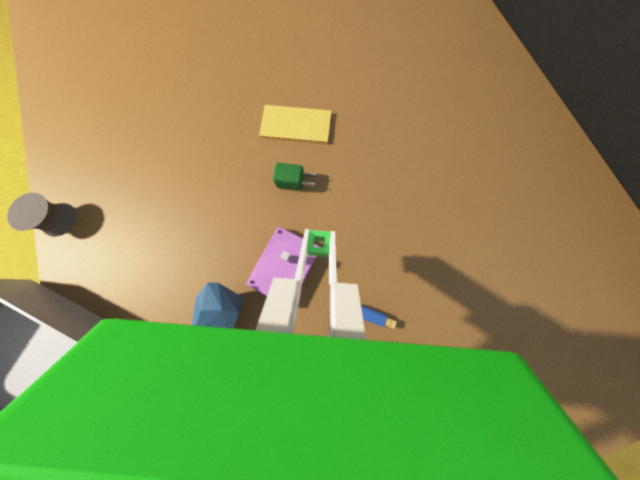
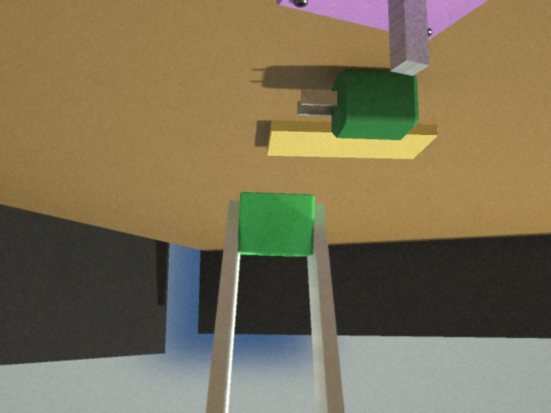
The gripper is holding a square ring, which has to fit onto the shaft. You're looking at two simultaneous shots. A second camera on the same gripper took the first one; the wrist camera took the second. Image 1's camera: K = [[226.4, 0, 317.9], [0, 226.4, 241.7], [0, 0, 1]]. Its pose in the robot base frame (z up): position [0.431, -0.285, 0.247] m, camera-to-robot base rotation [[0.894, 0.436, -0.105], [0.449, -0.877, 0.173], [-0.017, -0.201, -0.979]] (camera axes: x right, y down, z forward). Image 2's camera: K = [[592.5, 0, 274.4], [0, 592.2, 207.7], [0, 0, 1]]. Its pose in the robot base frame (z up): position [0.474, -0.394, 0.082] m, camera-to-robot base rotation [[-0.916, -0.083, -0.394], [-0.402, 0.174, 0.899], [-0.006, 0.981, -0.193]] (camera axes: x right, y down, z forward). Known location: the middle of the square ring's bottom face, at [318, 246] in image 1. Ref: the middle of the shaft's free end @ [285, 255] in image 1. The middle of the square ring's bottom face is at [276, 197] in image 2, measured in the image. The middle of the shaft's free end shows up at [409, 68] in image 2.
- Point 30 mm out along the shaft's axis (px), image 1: [279, 251]
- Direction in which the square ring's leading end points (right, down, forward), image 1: [-0.02, 0.28, 0.96]
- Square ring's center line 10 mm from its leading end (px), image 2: [275, 235]
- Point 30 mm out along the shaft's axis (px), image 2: [414, 177]
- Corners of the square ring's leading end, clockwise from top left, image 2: [240, 191], [314, 194], [308, 203], [242, 200]
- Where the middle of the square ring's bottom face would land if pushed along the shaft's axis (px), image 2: [277, 75]
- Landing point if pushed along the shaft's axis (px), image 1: [319, 252]
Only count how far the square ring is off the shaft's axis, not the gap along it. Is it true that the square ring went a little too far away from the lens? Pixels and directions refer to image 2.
Yes
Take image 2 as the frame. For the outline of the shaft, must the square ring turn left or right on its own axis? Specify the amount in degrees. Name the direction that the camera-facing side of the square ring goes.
Right, 22.1 deg
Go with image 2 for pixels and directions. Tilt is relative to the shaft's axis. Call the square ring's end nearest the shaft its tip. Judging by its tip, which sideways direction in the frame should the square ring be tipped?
Left
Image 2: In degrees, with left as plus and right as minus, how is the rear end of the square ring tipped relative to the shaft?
+2.1°
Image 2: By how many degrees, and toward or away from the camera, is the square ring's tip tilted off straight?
4.5 degrees, toward the camera.
